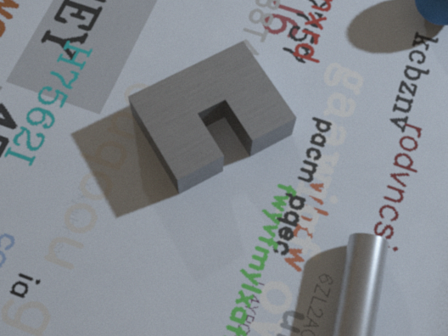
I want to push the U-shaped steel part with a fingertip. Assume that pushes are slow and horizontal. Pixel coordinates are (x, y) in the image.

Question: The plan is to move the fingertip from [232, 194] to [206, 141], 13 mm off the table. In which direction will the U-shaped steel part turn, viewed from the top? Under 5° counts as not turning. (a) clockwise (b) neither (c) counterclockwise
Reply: a

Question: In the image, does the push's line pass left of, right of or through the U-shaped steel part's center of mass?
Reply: Left of it

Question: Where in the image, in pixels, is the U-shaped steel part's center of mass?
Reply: [210, 113]

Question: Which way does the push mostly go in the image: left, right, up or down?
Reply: up
